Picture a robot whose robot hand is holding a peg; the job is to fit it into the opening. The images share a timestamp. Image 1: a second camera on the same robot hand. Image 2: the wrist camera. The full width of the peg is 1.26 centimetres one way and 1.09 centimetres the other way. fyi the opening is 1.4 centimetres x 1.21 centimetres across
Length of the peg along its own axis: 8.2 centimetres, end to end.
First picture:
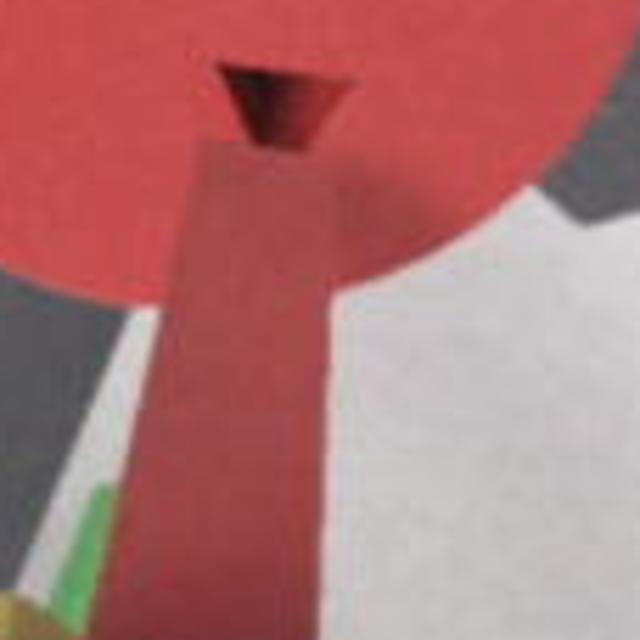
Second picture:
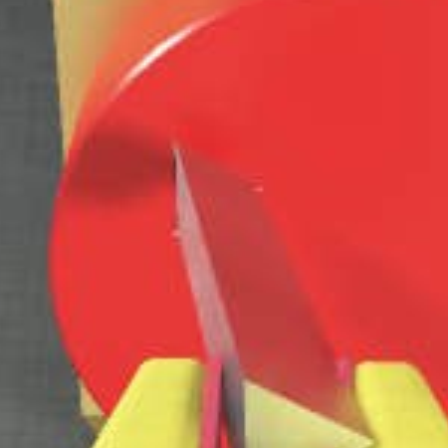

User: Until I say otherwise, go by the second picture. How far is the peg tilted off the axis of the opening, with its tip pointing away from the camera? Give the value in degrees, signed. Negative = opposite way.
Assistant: 7
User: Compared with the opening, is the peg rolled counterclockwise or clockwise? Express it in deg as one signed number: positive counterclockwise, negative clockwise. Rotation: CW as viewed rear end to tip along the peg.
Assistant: 0
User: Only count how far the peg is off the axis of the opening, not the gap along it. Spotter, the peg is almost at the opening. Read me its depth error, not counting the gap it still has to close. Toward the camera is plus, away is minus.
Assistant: +4.3 mm
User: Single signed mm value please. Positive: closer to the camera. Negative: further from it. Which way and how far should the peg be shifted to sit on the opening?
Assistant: -4.3
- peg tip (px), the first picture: [264, 185]
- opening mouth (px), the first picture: [282, 112]
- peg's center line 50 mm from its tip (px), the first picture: [208, 598]
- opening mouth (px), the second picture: [202, 189]
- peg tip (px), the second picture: [202, 184]
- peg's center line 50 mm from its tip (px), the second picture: [244, 310]
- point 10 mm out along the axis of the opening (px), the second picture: [202, 217]
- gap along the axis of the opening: 8.3 mm
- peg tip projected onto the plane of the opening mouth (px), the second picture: [202, 162]
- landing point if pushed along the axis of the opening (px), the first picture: [257, 146]
